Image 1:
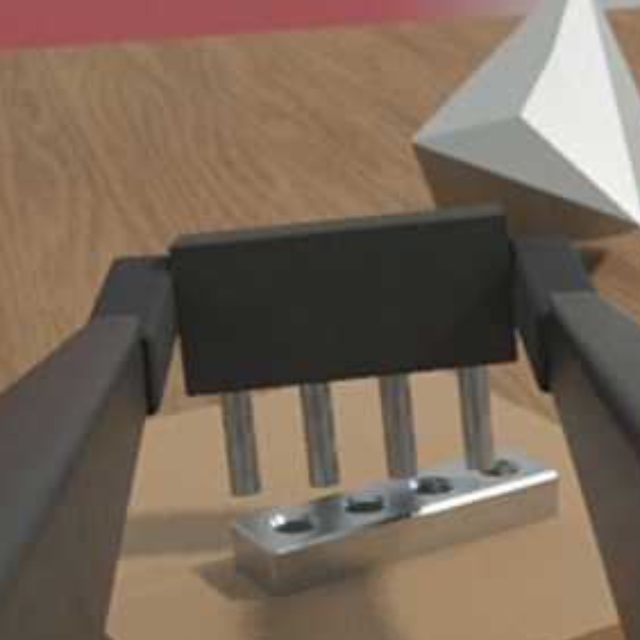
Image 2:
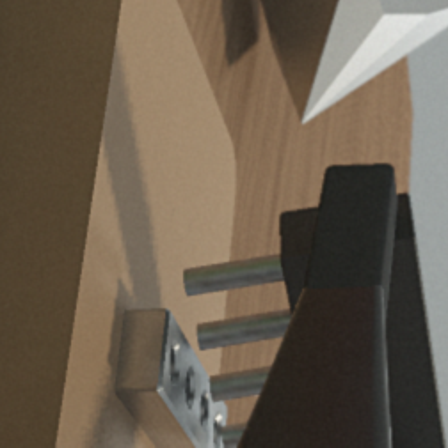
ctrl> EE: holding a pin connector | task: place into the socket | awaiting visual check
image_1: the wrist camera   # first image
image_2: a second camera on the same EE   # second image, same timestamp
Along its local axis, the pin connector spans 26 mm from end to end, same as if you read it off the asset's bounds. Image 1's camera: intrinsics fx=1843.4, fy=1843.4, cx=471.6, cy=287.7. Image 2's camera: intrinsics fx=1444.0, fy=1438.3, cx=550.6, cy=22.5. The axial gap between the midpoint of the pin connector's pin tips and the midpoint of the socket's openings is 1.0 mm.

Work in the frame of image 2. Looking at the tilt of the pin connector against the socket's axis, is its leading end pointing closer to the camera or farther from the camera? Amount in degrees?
4° closer
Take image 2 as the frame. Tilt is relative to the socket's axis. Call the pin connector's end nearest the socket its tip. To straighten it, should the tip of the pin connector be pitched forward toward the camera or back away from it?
The tip should be pitched back away from the camera.
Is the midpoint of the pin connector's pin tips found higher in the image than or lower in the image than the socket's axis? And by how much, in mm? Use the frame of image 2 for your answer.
4.0 mm higher
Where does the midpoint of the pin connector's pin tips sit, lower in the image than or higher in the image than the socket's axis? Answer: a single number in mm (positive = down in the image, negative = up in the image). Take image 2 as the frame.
-4.0
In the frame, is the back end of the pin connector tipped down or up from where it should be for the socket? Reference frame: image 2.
up
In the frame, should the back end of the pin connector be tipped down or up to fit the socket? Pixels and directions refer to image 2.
down
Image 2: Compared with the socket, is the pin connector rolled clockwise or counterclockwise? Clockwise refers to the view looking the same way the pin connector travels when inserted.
clockwise
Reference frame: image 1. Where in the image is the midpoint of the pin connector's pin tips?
(364, 479)
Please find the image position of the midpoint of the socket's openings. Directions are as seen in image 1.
(398, 495)
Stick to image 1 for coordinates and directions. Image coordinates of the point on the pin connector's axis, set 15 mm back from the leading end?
(349, 335)
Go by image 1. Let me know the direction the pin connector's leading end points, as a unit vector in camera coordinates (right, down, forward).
[0.09, 0.98, 0.15]
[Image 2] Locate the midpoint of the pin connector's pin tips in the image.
(205, 363)
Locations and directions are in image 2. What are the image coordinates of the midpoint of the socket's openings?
(197, 399)
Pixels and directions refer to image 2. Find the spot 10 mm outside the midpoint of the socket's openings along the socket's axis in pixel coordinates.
(283, 395)
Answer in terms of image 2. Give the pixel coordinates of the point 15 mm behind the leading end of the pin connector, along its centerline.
(333, 342)
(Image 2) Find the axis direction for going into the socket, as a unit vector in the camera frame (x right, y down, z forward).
[-1.00, 0.04, -0.02]
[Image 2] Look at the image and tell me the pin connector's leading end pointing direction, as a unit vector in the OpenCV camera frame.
[-0.98, 0.14, -0.11]
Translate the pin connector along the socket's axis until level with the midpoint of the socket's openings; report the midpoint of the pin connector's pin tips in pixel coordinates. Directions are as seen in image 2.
(197, 363)
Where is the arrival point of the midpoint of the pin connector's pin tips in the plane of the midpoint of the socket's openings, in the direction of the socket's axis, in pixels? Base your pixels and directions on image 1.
(364, 488)
